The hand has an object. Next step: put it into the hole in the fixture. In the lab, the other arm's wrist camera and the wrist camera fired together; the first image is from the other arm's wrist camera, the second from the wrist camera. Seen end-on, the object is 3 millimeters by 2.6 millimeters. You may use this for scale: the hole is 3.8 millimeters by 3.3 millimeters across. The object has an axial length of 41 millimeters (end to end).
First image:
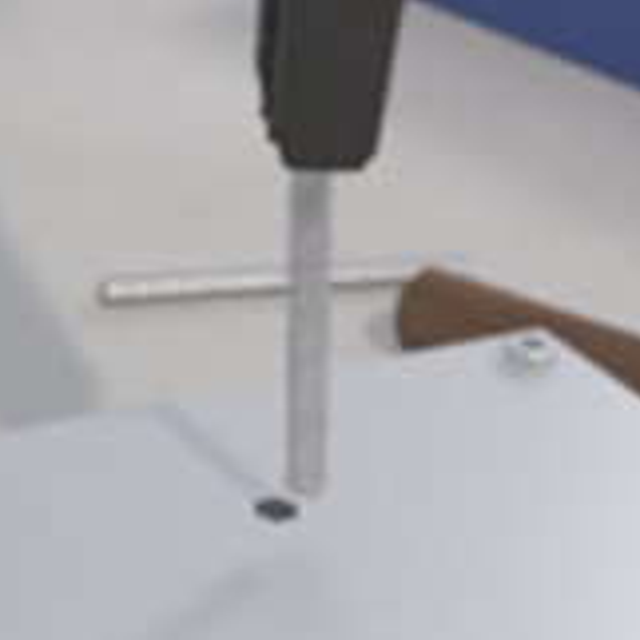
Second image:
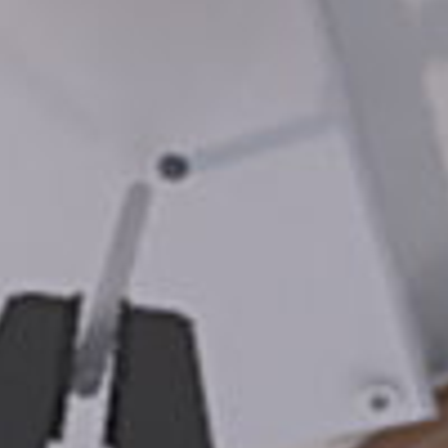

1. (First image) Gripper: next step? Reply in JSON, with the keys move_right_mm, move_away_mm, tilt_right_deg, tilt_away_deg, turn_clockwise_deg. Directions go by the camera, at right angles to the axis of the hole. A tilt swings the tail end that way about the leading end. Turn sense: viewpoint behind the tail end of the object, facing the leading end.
{"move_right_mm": -2.0, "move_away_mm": 2.8, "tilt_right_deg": 3, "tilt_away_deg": 4, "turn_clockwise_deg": -24}
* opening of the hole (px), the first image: (276, 509)
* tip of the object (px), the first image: (305, 490)
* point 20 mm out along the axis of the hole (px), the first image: (297, 274)
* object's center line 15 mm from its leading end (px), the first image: (308, 315)
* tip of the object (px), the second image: (140, 192)
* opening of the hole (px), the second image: (173, 167)
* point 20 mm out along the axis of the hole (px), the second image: (161, 264)
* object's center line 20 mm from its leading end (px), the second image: (115, 278)
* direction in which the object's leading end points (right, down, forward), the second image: [0.12, -0.41, 0.90]
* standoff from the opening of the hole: 0.37 cm
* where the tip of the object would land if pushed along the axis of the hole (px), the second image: (142, 176)
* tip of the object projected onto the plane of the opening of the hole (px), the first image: (301, 532)
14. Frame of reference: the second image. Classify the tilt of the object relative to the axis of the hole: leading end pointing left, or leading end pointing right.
right
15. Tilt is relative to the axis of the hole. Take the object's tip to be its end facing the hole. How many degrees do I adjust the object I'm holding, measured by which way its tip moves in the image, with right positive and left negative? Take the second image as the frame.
-3°
